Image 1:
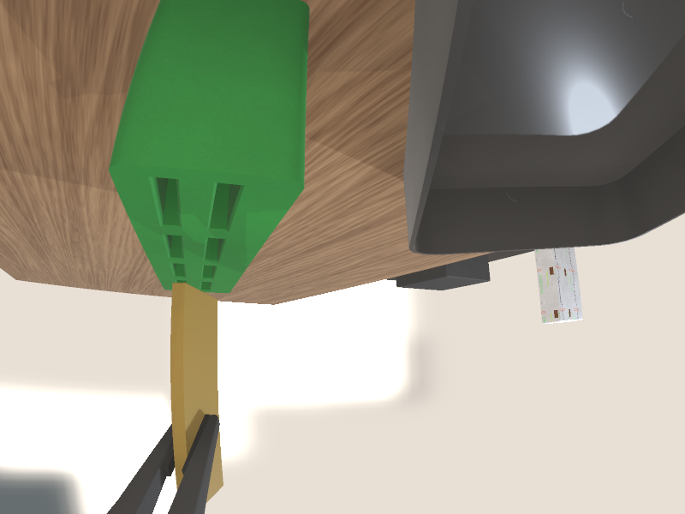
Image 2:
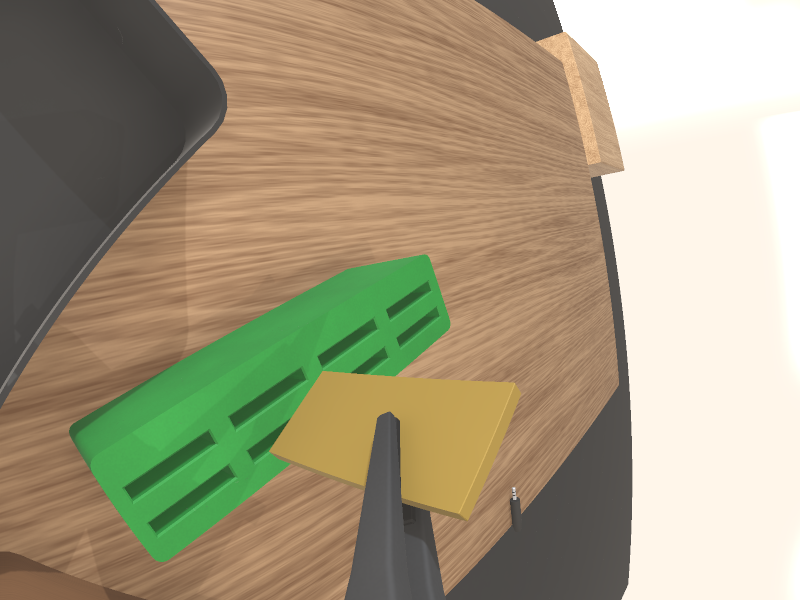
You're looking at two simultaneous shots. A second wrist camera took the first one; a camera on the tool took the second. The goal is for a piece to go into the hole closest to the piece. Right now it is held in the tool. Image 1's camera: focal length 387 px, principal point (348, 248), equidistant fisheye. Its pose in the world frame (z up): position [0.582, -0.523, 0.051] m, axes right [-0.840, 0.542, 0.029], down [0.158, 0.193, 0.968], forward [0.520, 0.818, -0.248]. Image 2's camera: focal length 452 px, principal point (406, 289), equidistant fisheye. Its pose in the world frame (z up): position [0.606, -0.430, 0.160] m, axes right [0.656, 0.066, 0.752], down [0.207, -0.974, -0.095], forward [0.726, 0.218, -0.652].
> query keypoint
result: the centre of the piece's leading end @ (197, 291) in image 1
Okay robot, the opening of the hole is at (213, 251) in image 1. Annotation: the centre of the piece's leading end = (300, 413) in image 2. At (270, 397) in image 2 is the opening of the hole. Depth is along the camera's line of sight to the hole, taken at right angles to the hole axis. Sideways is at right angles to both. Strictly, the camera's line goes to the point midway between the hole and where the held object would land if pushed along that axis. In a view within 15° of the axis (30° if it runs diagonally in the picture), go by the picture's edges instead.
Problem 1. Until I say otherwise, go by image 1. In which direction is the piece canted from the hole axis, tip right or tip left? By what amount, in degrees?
0°
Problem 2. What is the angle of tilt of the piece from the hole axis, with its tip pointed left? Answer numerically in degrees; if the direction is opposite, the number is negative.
0
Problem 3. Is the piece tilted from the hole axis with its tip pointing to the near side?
No
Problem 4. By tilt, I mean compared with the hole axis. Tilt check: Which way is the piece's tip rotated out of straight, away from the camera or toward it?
The tip is rotated 2° away from the camera.
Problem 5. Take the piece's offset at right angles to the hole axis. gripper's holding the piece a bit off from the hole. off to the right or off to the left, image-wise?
to the left
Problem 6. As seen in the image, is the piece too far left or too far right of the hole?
Too far left
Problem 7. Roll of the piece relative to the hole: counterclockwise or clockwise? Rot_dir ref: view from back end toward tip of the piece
Counterclockwise
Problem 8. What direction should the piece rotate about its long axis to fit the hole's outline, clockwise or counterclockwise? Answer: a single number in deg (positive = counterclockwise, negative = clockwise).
-21
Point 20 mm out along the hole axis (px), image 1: (210, 305)
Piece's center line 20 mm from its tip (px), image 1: (196, 347)
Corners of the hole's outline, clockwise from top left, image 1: (208, 238), (224, 239), (217, 261), (204, 261)
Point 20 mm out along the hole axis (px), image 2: (302, 403)
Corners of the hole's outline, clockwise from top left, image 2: (229, 417), (302, 368), (307, 380), (236, 429)
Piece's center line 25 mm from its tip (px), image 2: (346, 424)
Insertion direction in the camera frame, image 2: [-0.75, 0.10, 0.65]
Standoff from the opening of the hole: 15 mm
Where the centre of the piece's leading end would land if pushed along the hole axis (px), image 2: (276, 409)
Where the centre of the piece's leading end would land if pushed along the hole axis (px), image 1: (199, 250)
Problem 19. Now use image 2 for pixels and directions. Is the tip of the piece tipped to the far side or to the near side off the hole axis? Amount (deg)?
1° to the far side
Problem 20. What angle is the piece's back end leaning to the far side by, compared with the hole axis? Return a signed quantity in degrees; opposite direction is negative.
-1
